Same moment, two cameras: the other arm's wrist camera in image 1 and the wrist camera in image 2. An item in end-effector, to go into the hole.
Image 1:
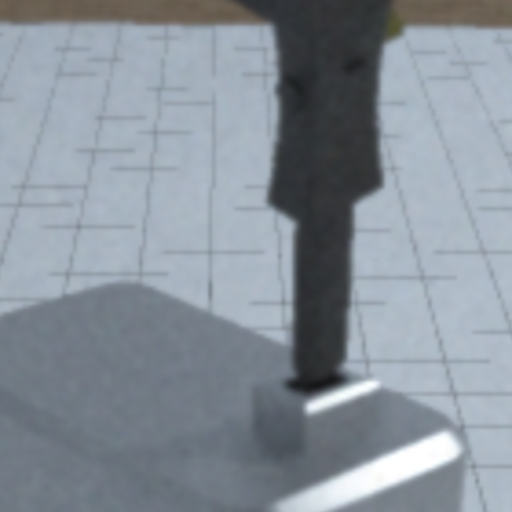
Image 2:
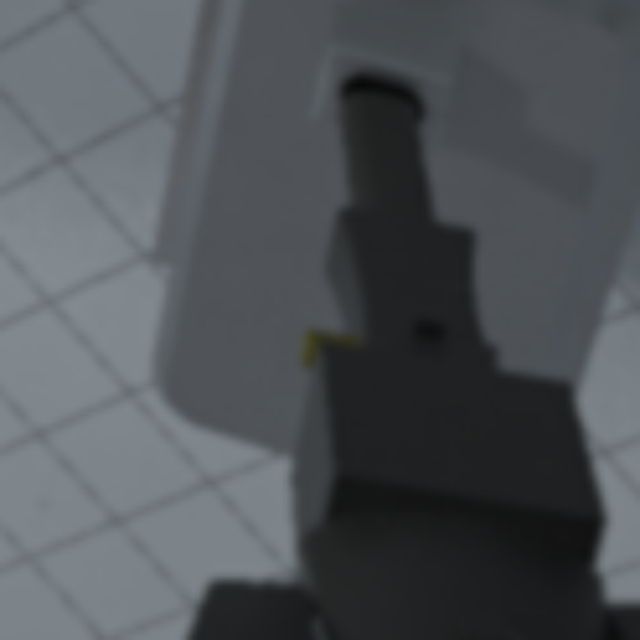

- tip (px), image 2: (377, 115)
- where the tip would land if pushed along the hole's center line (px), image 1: (318, 382)
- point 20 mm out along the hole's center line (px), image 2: (316, 326)
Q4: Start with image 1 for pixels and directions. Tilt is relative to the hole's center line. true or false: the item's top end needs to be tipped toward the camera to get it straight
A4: false
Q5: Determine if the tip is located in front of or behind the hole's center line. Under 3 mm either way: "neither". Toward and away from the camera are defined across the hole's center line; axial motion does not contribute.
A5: neither
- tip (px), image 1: (319, 363)
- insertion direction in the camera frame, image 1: [-0.02, 0.83, 0.55]
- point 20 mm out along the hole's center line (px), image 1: (324, 125)
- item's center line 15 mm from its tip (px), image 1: (325, 203)
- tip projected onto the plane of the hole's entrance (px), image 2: (381, 99)
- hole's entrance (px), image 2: (381, 102)
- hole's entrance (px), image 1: (316, 381)
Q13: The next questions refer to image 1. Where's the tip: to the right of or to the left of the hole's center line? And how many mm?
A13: 0.2 mm right
